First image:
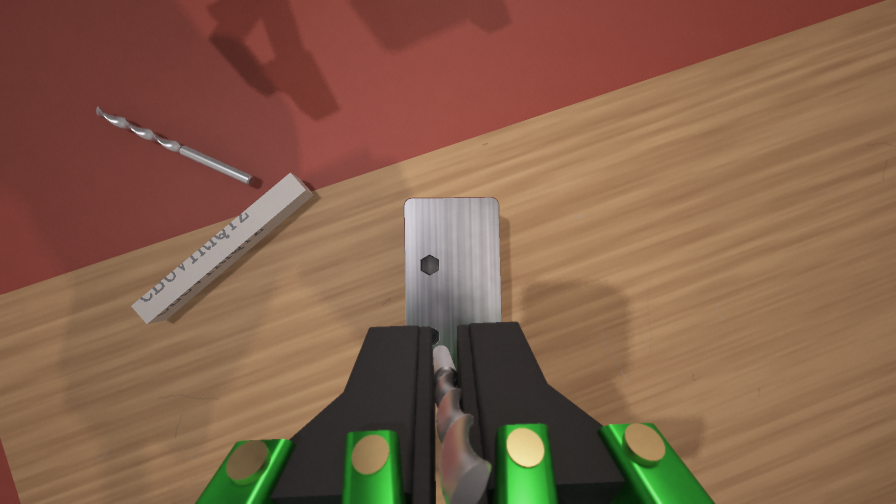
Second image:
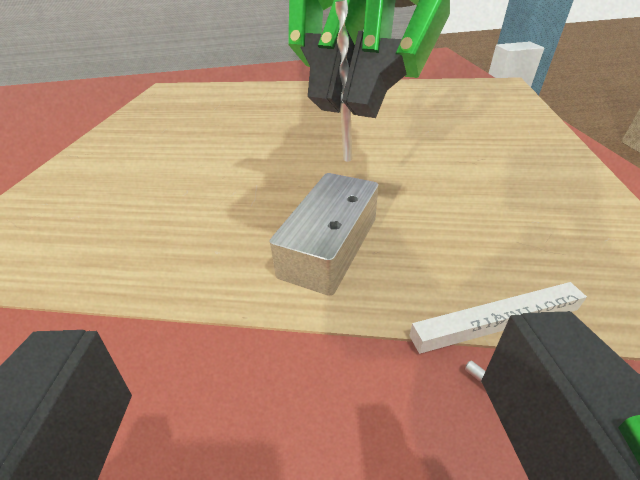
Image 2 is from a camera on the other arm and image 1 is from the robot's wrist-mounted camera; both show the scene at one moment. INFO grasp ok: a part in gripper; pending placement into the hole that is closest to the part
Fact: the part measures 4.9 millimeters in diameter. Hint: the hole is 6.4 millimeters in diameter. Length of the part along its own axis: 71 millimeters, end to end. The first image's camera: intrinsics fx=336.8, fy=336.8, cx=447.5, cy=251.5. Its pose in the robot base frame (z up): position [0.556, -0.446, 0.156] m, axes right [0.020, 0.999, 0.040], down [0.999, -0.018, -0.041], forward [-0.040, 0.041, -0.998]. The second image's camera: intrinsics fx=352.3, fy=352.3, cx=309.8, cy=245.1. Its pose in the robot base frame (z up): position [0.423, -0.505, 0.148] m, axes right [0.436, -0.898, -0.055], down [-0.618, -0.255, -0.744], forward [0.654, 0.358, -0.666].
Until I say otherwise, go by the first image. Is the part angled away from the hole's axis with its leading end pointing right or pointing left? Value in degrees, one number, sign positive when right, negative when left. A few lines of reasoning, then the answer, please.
Leading end at (440, 353)
50 mm back along its center line: (452, 408)
If it were straight, that would be at (447, 444)
The difference has a component of 5.0 px right
At about 6.92 px/mm, that's 5.0 / 6.92 = 0.7 mm
Its tail end leans asin(0.7 / 50) = 1° that way, so its leading end points left
Answer: -1
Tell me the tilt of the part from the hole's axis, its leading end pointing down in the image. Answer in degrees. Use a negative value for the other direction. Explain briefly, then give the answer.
Leading end at (440, 353)
50 mm back along its center line: (452, 408)
If it were straight, that would be at (447, 444)
The difference has a component of 34.6 px up in the image
At about 7.06 px/mm, that's 34.6 / 7.06 = 4.9 mm
Its tail end leans asin(4.9 / 50) = 6° that way, so its leading end points down in the image
Answer: 6
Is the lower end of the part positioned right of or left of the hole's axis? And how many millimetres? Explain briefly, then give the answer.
Leading end at (440, 353), hole at (430, 336)
Gap along the axis ≈ 24.4 mm
Pushed straight in, it lands at (439, 336)
Its miss has a component of 8.7 px right
Scale that way ≈ 2.75 px/mm
Offset = 8.7 / 2.75 = 3.2 mm
Answer: right, 3.2 mm
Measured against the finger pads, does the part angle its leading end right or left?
left
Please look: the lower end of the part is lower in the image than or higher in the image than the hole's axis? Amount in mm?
higher, 0.2 mm
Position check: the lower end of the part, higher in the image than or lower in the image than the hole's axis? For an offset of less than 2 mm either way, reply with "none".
none
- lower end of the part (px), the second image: (347, 159)
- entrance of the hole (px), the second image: (352, 198)
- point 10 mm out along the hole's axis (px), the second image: (352, 183)
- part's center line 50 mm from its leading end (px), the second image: (343, 58)
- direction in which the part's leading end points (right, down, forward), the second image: [0.11, 0.68, 0.72]
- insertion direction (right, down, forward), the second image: [0.05, 0.74, 0.67]
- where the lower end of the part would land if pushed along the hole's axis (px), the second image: (347, 197)
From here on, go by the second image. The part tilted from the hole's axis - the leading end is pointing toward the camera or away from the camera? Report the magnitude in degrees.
away, 5°
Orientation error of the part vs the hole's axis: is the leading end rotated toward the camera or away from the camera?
away
